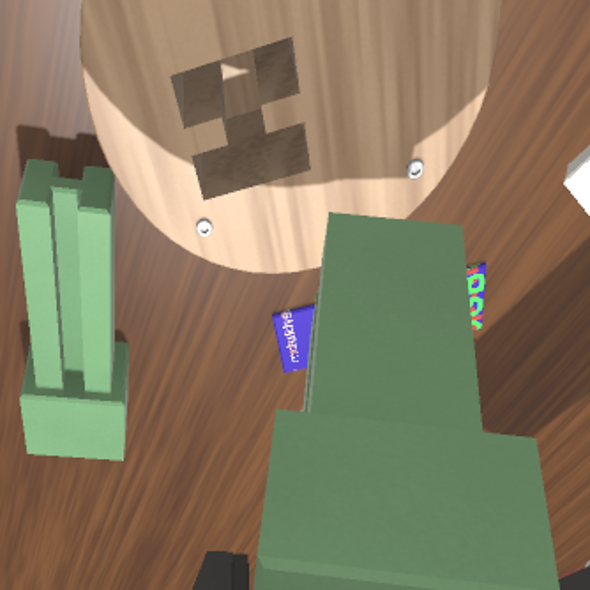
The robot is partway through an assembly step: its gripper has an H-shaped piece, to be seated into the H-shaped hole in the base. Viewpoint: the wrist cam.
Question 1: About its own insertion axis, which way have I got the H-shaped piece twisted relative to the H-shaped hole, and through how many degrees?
Clockwise, through 16 degrees.
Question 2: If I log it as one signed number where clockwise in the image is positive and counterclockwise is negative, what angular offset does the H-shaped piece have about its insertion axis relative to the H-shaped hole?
16°
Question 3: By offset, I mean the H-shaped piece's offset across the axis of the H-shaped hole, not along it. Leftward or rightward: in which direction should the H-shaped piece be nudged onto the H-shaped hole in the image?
Leftward
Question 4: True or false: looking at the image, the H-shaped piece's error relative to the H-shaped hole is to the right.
True
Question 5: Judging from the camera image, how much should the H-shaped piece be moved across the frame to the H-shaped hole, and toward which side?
21.6 mm toward the left
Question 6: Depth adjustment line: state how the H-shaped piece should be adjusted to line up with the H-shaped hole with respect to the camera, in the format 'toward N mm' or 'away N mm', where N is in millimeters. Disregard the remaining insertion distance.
toward 17.2 mm
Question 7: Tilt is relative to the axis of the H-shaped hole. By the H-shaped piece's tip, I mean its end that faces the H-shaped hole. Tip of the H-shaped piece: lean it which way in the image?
Left
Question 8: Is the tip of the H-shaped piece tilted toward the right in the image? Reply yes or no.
yes
